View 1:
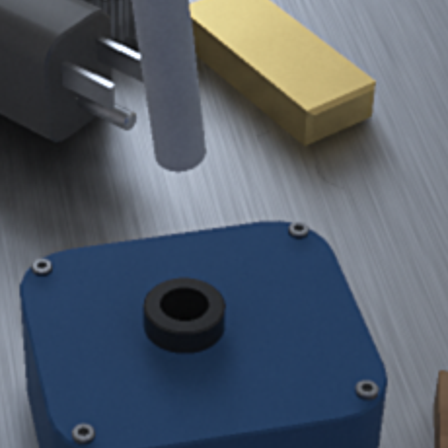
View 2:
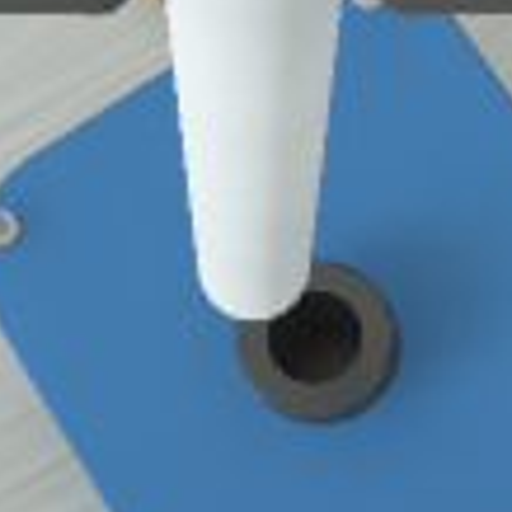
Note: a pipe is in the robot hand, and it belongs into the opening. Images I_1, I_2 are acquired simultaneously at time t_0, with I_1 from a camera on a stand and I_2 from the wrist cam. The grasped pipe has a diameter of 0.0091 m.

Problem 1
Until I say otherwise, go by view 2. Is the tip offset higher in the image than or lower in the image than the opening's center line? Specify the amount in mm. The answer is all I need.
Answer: 1.1 mm lower
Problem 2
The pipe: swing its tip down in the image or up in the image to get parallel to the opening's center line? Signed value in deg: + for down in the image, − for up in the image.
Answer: 3
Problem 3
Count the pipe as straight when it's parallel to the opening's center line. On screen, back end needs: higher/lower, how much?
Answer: Higher, 3°
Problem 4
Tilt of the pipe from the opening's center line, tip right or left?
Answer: Left
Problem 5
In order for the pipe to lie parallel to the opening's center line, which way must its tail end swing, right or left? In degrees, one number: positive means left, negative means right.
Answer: 10
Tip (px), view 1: [180, 152]
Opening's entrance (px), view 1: [184, 304]
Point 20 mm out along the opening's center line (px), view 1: [185, 224]
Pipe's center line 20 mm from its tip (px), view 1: [169, 70]
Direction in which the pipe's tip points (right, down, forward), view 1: [0.15, 0.64, 0.75]
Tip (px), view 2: [253, 265]
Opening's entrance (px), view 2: [314, 337]
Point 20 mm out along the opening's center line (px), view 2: [282, 294]
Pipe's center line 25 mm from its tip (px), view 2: [253, 205]
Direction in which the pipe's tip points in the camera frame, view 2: [0.00, 0.38, 0.92]
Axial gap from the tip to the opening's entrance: 36.4 mm
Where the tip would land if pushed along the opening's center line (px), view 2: [316, 348]
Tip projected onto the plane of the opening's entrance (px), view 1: [178, 303]
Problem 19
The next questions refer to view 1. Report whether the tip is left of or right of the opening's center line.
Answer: Left
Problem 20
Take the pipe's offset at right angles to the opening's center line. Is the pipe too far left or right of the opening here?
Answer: left
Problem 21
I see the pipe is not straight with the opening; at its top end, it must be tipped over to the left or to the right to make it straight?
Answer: It must be tipped to the right.
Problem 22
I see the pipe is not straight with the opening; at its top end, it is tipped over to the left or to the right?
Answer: It is tipped to the left.
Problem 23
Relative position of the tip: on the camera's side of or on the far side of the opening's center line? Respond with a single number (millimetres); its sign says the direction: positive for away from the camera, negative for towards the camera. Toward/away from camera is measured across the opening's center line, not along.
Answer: 0.2
